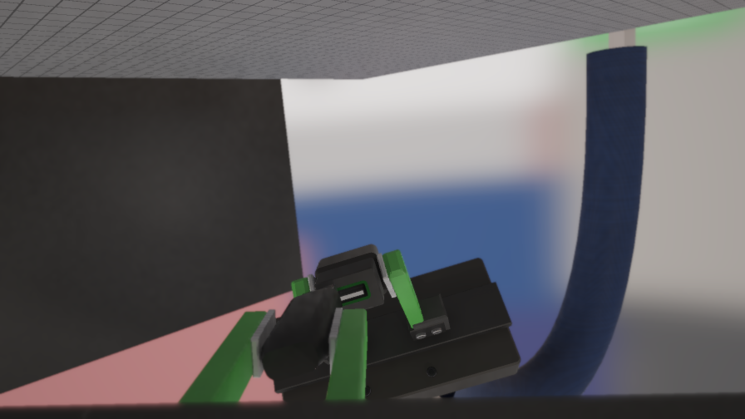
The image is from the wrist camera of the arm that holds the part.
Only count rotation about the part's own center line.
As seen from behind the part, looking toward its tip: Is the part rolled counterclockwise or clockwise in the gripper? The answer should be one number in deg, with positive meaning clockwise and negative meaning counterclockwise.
-17
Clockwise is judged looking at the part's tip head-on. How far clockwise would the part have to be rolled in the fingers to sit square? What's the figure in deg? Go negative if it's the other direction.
-17
